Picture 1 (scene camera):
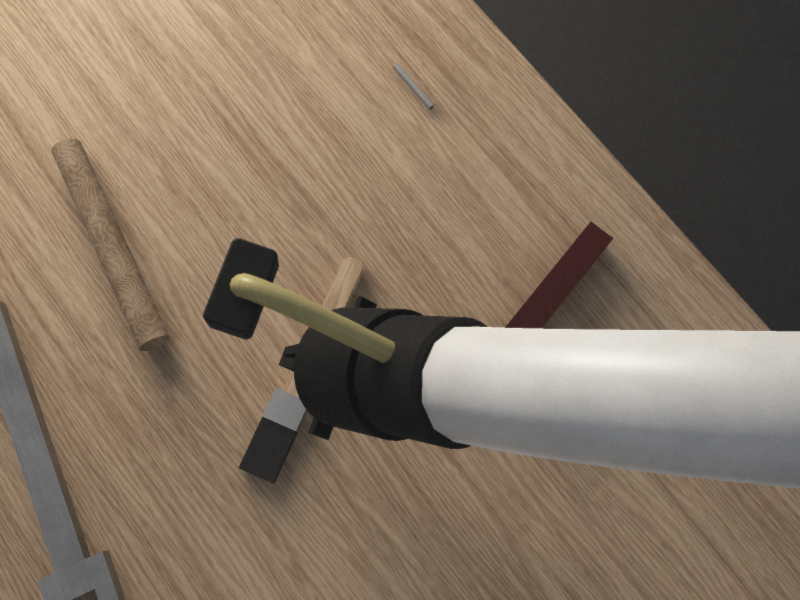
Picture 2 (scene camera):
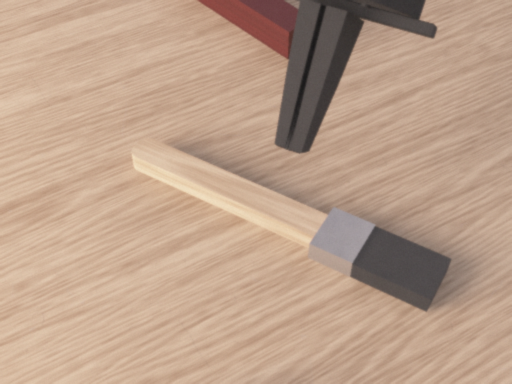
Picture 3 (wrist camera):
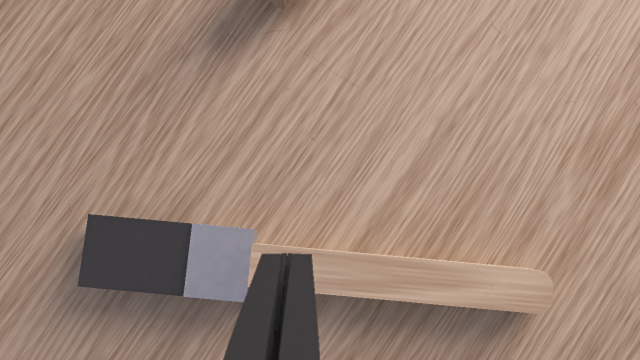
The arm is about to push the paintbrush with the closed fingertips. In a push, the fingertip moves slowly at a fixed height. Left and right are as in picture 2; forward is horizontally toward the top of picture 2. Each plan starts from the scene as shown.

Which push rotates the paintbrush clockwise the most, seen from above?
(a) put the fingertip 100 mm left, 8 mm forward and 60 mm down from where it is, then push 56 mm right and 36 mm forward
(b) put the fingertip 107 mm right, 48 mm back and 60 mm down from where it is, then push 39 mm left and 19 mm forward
(a)

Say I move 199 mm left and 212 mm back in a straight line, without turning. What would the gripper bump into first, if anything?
Nothing

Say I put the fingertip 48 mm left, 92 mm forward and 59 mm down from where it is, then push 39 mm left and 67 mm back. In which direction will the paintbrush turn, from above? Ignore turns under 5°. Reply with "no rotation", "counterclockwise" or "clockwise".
counterclockwise

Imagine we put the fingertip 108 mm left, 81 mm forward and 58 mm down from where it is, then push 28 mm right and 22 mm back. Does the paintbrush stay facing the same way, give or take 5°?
Yes

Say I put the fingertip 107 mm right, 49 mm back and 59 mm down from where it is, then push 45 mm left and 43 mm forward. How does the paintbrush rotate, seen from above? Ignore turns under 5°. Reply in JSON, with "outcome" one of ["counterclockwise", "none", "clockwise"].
{"outcome": "counterclockwise"}

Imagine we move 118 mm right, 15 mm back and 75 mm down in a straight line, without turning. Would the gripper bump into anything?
Yes.

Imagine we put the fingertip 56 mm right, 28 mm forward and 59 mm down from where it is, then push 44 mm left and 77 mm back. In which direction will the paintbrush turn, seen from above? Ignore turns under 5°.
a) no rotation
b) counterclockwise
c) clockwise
c

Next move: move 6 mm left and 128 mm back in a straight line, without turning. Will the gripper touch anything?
No

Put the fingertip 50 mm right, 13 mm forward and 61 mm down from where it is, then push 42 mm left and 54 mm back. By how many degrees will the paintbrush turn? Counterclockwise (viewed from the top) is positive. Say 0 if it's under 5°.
-29

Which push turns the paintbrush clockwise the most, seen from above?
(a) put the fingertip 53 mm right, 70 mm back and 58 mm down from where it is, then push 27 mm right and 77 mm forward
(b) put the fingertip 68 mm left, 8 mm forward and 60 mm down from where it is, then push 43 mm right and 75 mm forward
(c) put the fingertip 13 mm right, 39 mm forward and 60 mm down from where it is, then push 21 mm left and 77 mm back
(b)

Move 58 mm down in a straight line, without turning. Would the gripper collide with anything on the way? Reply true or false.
true

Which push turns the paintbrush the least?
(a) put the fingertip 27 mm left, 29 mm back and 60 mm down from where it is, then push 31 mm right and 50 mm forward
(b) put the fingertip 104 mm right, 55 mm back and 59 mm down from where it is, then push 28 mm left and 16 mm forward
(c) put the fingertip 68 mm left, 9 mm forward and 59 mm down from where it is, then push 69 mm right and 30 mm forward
(b)

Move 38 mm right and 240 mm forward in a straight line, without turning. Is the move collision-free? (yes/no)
yes
